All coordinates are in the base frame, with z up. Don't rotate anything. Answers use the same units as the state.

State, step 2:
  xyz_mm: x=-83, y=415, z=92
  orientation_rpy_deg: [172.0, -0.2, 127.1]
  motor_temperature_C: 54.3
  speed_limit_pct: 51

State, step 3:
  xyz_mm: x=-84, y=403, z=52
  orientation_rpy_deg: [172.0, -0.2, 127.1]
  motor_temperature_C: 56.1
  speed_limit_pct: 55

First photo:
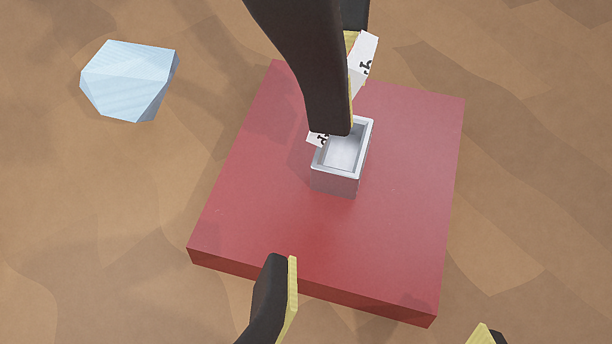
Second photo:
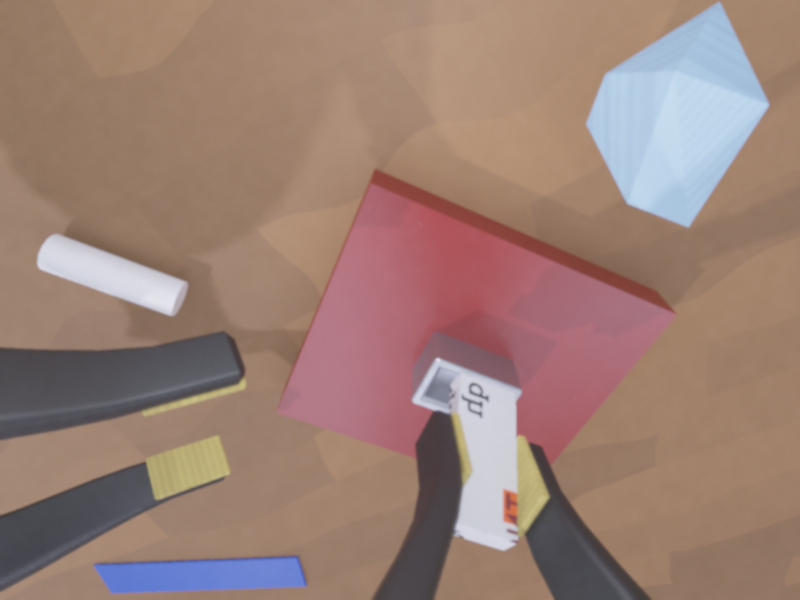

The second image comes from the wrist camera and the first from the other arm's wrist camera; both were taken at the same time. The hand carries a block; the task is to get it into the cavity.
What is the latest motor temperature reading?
56.1 C
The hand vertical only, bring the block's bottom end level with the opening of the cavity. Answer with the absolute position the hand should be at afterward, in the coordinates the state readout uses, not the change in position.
x=-84, y=403, z=46
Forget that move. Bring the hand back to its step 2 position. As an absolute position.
x=-83, y=415, z=92
